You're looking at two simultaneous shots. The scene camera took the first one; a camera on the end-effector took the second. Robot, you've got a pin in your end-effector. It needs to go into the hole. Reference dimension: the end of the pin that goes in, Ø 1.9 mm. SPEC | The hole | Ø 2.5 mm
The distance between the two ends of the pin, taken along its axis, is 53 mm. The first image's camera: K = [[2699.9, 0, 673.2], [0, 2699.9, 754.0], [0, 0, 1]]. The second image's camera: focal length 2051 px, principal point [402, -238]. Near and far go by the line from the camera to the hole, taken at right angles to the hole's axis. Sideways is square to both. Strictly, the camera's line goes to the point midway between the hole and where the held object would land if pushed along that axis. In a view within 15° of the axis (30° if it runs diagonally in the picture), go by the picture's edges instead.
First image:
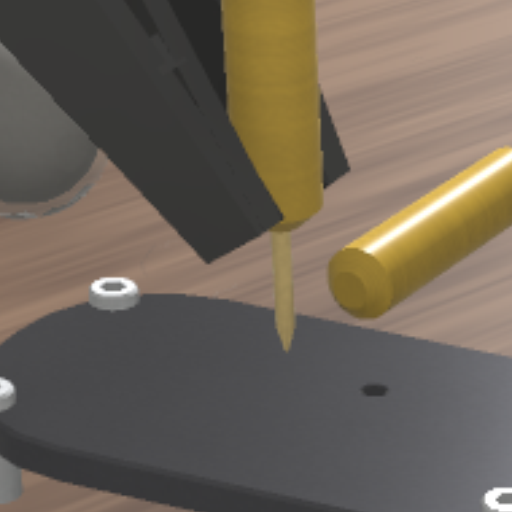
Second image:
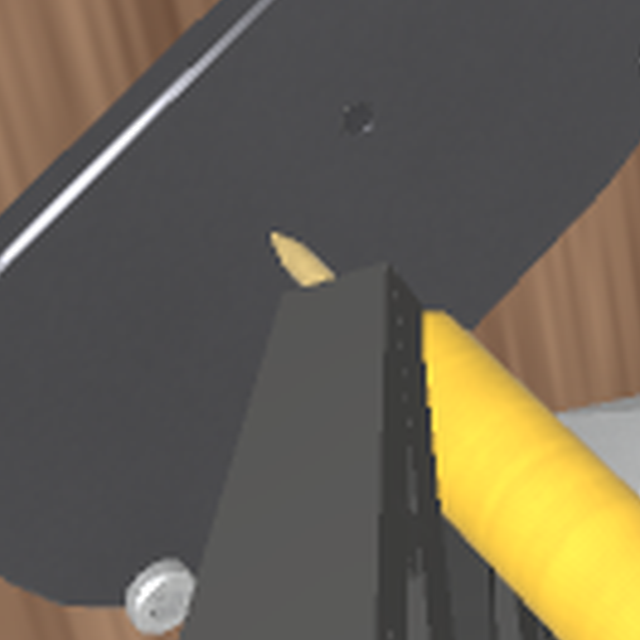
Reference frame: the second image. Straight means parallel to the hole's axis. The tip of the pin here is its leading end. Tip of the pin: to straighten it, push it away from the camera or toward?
Away
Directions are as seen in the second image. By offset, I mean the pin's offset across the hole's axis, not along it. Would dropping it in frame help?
No
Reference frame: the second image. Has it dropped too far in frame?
Yes
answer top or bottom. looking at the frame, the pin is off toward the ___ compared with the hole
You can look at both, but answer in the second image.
bottom
